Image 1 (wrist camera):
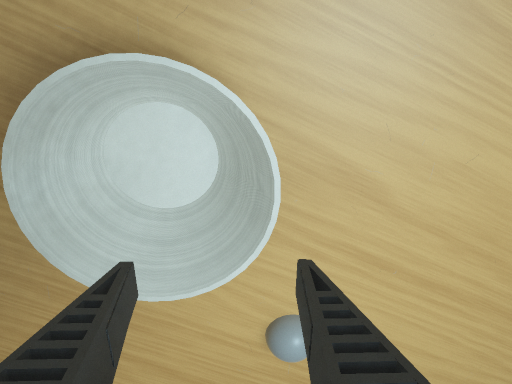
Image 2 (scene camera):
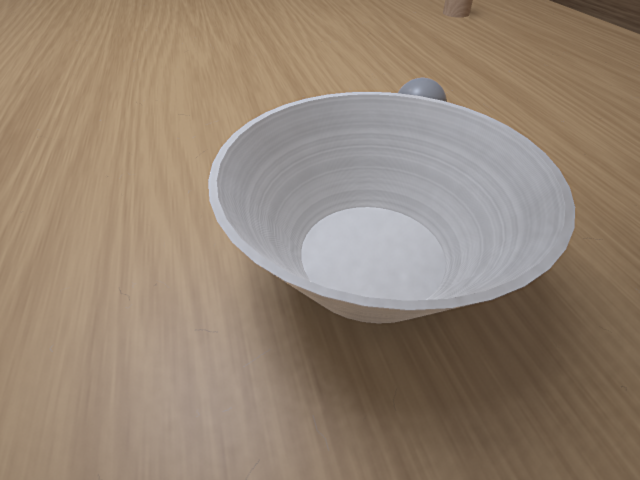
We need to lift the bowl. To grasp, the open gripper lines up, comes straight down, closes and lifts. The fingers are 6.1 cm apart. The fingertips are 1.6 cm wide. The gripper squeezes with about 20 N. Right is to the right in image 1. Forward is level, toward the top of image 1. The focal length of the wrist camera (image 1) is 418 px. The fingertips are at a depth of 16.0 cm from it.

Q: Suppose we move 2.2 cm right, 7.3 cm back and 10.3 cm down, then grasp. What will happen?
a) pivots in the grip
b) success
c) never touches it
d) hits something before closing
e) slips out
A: d

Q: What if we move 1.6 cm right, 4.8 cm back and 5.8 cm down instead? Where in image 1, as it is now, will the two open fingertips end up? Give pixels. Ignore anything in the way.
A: (198, 282) and (308, 280)

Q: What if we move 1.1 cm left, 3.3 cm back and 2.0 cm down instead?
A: (131, 309) and (264, 307)

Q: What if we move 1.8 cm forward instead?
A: (129, 237) and (298, 235)
